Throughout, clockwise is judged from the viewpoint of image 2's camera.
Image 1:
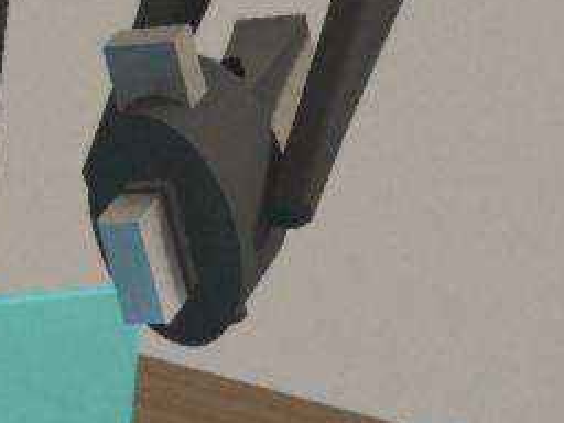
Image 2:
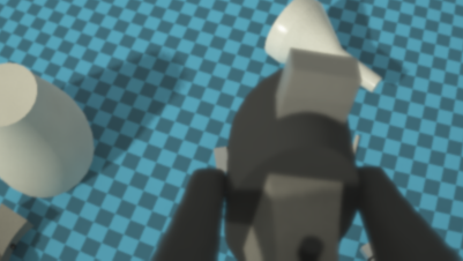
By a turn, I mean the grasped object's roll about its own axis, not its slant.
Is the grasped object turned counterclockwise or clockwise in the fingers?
Clockwise
